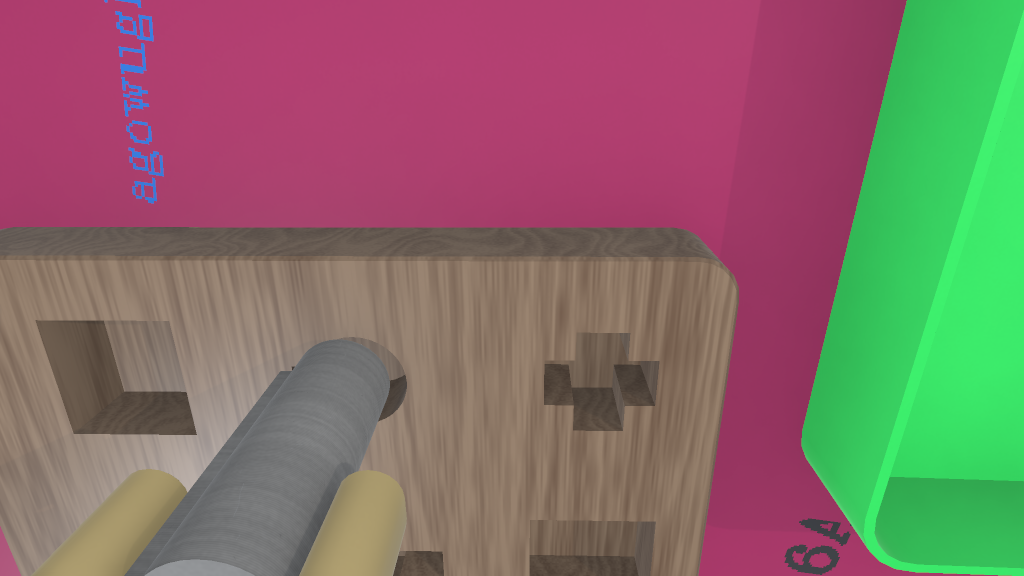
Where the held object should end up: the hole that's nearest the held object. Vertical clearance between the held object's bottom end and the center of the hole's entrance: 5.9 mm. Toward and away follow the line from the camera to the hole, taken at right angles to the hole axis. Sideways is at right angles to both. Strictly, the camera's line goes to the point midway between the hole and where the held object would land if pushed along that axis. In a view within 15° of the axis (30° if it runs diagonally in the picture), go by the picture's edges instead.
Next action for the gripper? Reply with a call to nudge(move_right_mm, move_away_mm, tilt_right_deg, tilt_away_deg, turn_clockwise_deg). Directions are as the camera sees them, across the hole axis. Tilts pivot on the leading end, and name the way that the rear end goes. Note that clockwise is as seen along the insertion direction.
nudge(2.9, 2.6, 0, 1, 0)
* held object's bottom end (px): [343, 381]
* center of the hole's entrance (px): [357, 381]
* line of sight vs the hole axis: 34.5 deg
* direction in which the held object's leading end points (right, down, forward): [0.02, -0.37, 0.93]
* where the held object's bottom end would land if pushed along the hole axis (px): [350, 368]
